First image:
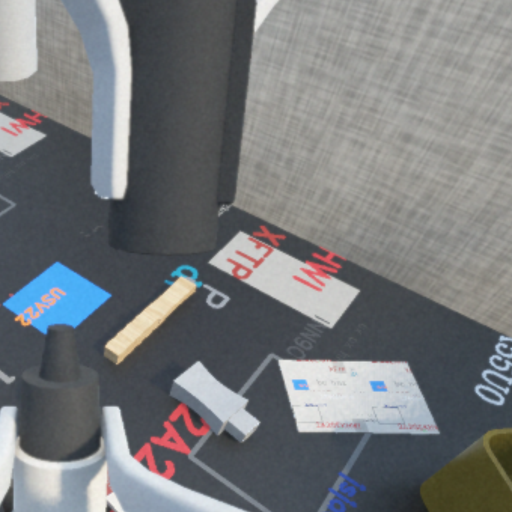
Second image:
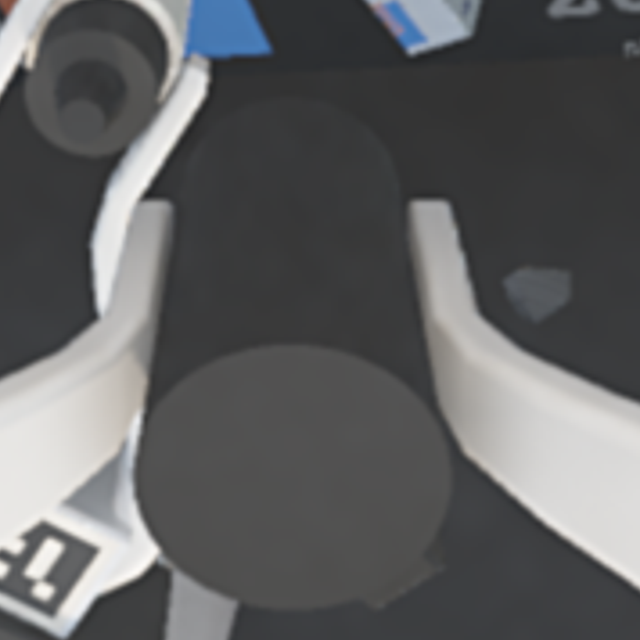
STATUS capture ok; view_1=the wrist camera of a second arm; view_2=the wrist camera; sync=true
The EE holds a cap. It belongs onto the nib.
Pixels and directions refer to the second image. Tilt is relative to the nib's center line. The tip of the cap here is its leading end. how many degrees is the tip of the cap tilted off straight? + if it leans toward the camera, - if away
+4°
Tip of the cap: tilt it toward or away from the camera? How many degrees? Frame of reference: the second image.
Away, 4°
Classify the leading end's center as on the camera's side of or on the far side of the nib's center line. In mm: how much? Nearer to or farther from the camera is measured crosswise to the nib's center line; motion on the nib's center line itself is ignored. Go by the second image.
far side, 0.1 mm
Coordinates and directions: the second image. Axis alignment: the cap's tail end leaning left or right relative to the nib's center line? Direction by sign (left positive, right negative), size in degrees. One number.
+2
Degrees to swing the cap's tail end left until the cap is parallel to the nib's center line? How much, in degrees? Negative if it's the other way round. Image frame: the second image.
-2
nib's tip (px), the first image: (60, 327)
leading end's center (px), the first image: (160, 245)
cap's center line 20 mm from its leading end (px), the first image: (169, 122)
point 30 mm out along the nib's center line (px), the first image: (60, 135)
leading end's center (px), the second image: (289, 197)
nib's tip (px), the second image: (81, 121)
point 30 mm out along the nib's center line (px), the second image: (34, 259)
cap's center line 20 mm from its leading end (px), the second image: (290, 321)
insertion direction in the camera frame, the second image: [-0.03, -0.29, 0.96]
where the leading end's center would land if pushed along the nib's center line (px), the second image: (284, 145)
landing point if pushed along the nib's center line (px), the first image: (156, 316)
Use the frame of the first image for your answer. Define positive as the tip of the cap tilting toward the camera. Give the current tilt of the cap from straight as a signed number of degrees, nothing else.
-4
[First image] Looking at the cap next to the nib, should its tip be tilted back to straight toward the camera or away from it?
Its tip should be tilted back toward the camera.
